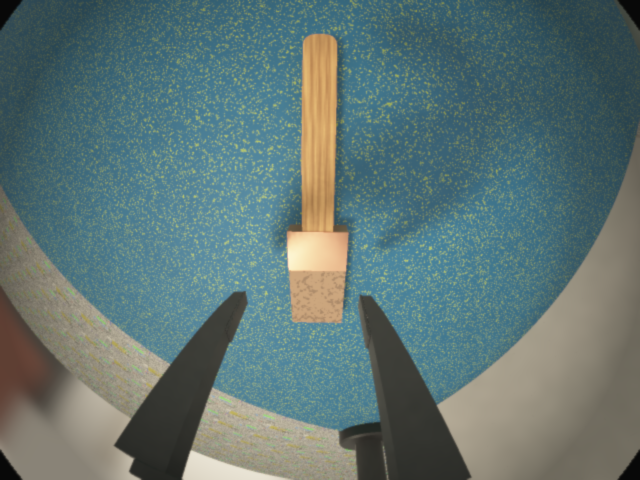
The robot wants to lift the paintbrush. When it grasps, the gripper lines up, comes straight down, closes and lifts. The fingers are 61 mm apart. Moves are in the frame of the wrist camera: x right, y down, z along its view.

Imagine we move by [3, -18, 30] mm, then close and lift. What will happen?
It's held firmly, and lifts cleanly.

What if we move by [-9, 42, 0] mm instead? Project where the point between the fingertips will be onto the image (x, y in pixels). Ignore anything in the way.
[287, 366]

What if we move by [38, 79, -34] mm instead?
[372, 448]
